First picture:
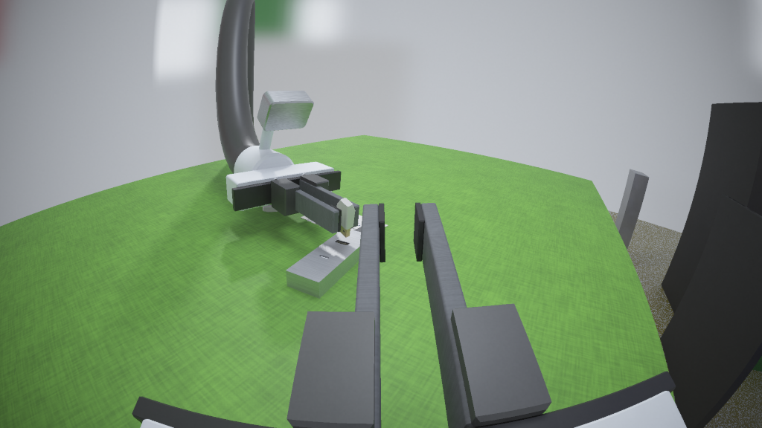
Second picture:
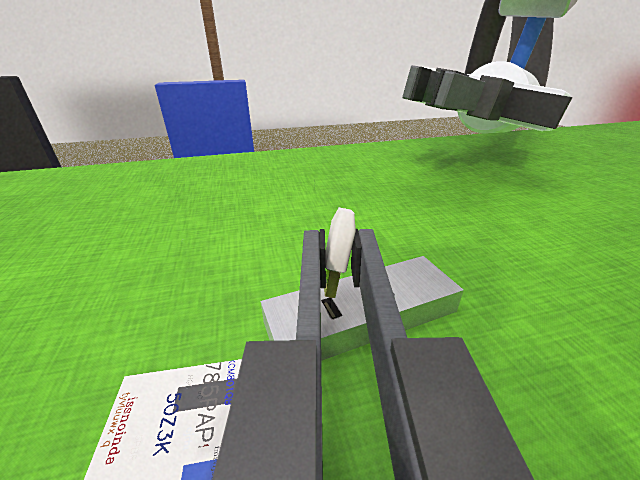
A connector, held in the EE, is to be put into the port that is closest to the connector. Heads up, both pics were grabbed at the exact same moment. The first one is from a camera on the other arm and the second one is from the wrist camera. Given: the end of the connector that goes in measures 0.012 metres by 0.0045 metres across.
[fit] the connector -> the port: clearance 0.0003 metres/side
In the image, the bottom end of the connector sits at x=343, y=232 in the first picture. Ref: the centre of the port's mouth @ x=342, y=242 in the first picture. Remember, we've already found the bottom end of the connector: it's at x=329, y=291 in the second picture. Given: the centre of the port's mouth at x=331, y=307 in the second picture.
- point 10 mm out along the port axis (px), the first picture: x=342, y=232
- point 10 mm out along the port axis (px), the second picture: x=331, y=291
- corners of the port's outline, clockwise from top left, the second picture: x=320, y=300, x=331, y=297, x=342, y=316, x=331, y=319
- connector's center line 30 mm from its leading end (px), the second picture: x=343, y=224
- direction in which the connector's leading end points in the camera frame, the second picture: [-0.19, 0.95, 0.24]
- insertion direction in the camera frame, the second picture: [0.01, 0.84, 0.54]
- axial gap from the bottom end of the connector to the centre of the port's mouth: 9.4 mm
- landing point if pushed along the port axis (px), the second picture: x=328, y=307
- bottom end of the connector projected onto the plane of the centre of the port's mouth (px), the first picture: x=343, y=242

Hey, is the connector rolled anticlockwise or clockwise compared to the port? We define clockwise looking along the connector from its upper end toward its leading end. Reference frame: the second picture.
clockwise

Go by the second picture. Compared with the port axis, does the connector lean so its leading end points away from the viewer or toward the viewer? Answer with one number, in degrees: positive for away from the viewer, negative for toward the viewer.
-19

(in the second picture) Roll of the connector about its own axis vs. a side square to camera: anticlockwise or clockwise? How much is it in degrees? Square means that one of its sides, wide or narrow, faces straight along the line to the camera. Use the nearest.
anticlockwise, 9°

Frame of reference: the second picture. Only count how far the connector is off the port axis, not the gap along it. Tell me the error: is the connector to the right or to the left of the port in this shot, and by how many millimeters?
To the left, 1.2 millimeters
